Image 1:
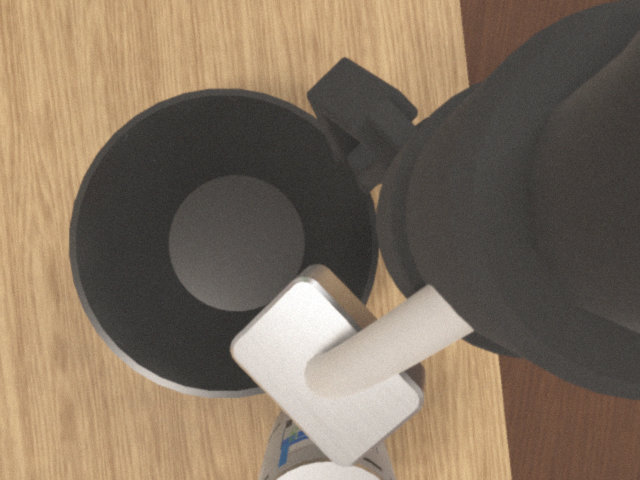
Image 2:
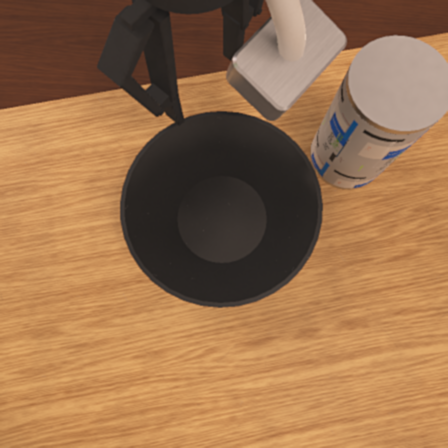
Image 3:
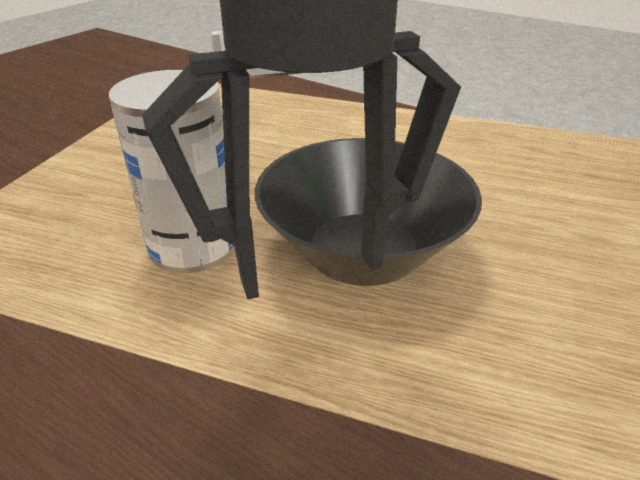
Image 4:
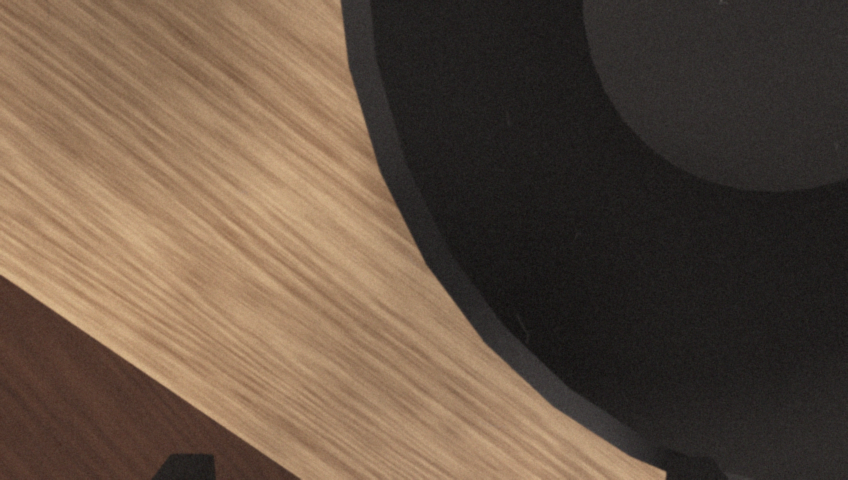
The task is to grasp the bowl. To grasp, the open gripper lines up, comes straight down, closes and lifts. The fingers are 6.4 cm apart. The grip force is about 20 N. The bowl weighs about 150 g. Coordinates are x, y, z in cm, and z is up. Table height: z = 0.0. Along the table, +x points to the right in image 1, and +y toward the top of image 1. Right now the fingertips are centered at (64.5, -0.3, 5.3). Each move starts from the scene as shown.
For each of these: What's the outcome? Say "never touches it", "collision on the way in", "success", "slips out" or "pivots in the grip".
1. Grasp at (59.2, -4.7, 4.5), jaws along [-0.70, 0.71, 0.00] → pivots in the grip
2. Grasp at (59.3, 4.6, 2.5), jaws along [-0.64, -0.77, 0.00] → pivots in the grip
